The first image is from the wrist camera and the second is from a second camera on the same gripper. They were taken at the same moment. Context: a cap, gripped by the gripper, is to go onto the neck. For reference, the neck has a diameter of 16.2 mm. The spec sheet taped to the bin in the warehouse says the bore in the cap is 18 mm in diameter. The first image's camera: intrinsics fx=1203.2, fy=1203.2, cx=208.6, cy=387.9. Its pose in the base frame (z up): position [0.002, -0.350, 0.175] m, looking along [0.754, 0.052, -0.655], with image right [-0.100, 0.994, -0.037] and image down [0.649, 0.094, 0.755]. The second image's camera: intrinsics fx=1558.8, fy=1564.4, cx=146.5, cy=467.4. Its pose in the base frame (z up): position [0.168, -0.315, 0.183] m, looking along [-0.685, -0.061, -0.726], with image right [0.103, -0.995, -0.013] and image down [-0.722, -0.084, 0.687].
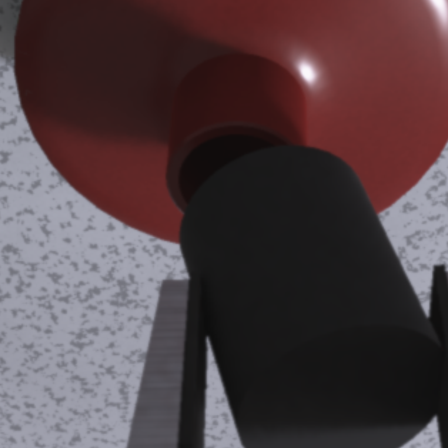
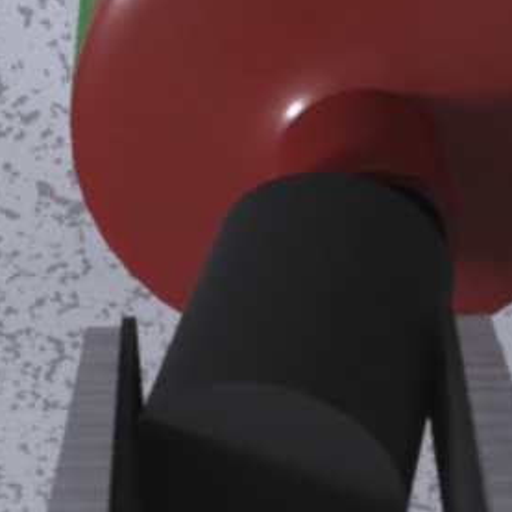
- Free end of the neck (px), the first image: [236, 181]
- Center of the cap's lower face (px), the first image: [272, 223]
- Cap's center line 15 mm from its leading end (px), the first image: [309, 316]
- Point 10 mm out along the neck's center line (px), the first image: [234, 241]
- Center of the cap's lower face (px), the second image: [331, 275]
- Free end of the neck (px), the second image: [371, 245]
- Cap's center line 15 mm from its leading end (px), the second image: [296, 387]
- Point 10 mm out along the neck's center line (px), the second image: [382, 314]
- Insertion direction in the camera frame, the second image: [0.01, -0.69, 0.73]
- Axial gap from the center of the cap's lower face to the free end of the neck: 5.8 mm
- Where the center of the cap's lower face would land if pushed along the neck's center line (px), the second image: [326, 236]
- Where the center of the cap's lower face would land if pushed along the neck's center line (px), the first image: [272, 189]
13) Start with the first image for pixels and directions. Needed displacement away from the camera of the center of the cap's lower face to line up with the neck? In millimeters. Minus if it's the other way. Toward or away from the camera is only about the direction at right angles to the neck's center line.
-1.0
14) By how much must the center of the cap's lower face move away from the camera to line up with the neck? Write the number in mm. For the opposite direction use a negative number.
-1.0
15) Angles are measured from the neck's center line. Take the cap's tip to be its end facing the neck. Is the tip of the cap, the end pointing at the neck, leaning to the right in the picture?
No
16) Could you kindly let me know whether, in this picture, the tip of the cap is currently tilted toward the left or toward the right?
The tip is tilted toward the left.
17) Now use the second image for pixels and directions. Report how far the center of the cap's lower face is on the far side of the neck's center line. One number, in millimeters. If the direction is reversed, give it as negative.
-1.7
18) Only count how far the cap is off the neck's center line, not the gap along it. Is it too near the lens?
Yes
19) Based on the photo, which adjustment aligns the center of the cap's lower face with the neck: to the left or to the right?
Right
